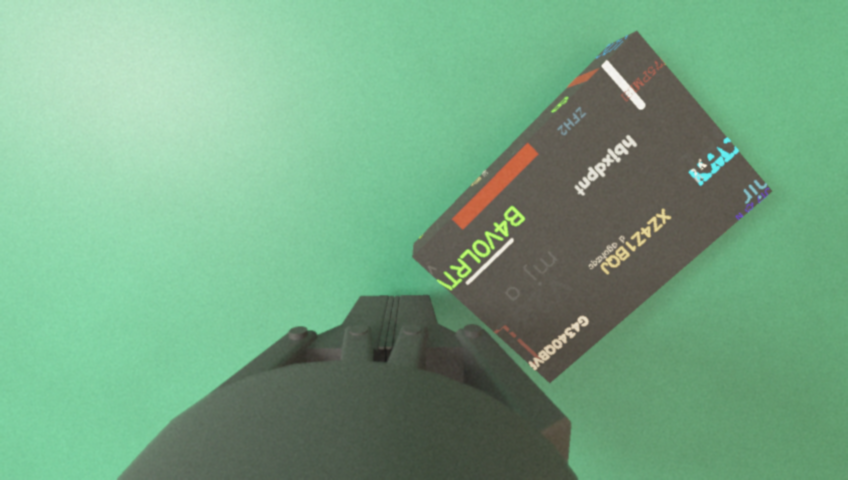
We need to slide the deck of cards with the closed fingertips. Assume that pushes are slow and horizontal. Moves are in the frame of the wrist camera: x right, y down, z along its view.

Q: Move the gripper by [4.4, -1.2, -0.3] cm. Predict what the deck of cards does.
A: It slides, and turns counterclockwise by about 15° (seen from above).
